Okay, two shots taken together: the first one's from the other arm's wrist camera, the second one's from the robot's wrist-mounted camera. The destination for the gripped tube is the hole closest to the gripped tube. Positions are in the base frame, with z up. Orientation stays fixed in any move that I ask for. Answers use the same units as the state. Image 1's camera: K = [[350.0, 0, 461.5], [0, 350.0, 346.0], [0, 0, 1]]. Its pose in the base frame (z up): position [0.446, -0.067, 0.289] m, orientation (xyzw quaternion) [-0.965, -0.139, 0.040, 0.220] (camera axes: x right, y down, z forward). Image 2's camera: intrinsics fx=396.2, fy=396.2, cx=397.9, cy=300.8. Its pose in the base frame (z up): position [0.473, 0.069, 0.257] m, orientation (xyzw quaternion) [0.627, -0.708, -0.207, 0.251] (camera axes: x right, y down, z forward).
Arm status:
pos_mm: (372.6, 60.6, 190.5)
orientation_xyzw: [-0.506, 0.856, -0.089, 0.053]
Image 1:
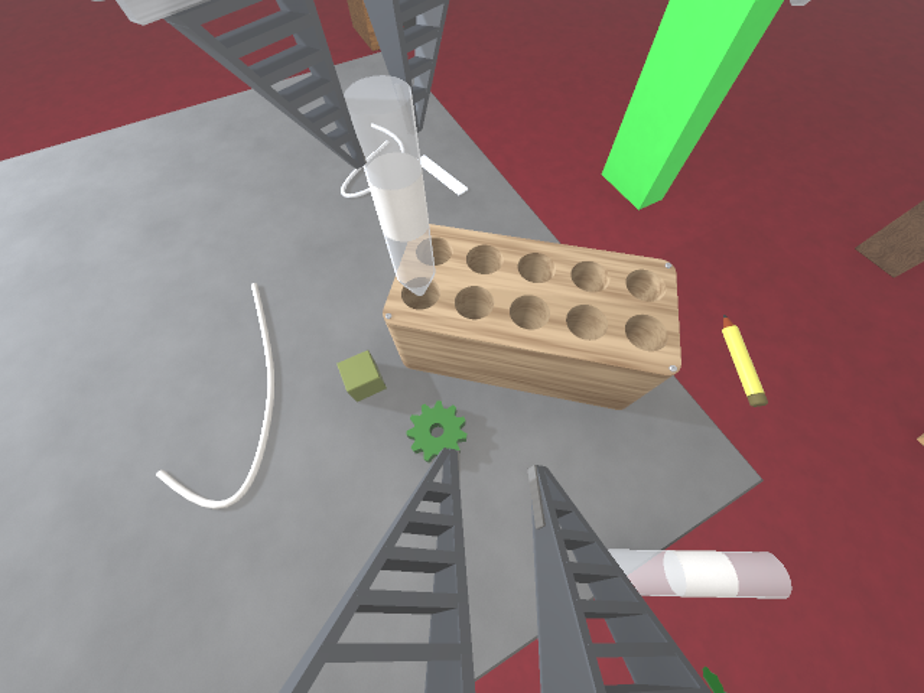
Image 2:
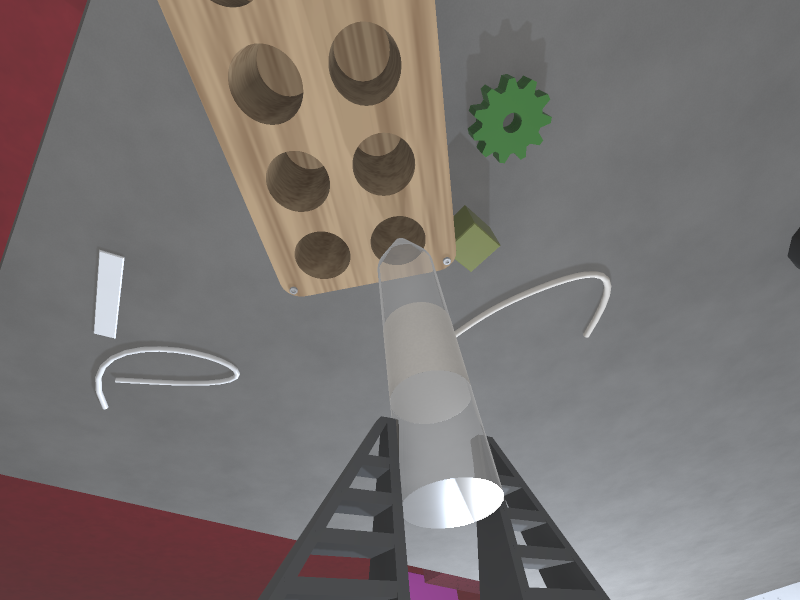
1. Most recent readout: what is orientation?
[-0.506, 0.856, -0.089, 0.053]
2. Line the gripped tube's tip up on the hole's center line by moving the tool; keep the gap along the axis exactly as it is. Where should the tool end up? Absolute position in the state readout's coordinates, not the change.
(372.6, 61.6, 190.5)
